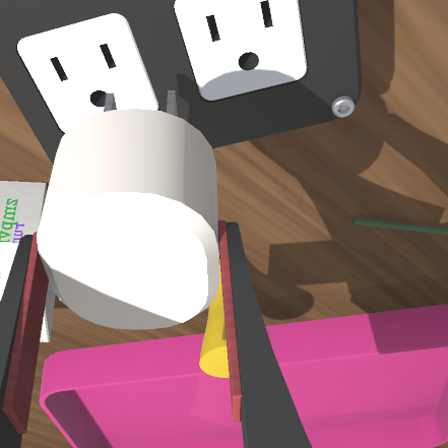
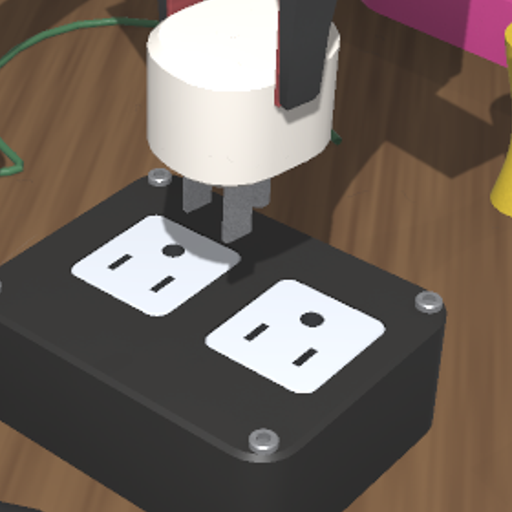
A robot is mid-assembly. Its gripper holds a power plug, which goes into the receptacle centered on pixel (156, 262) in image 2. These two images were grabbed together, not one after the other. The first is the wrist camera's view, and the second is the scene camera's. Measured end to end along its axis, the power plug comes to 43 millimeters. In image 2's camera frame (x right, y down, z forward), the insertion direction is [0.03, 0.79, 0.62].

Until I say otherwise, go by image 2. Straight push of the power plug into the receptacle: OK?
No. Tilt the power plug's rear end 3° away from the camera, pivoting on its leading end. Roll it 12° counterclockwise, as seen from its rear end. Move the power plug 17.0 mm left and 16.9 mm away from the camera. Then guide it straight in.
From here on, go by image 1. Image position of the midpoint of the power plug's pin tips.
(145, 123)
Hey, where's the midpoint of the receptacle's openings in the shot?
(244, 40)
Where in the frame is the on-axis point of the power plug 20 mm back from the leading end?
(139, 186)
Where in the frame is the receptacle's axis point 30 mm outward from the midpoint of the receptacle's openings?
(258, 119)
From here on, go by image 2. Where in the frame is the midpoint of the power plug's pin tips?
(235, 212)
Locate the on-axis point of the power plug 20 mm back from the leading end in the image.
(239, 131)
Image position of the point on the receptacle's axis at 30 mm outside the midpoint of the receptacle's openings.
(154, 148)
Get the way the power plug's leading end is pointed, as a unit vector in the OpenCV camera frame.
[0.01, 0.76, 0.66]
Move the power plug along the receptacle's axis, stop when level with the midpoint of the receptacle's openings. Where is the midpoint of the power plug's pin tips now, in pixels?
(233, 309)
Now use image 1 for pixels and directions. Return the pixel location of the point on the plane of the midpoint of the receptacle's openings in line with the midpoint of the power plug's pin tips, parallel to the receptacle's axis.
(146, 58)
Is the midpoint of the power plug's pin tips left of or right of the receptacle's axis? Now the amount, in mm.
left, 23.9 mm
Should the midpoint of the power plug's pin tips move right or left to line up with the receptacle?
right
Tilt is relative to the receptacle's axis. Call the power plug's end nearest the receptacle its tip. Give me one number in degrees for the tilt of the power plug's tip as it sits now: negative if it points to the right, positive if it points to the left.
-3°
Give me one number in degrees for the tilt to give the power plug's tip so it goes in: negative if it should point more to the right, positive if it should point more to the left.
+3°
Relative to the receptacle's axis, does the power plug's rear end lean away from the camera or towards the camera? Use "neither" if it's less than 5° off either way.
neither
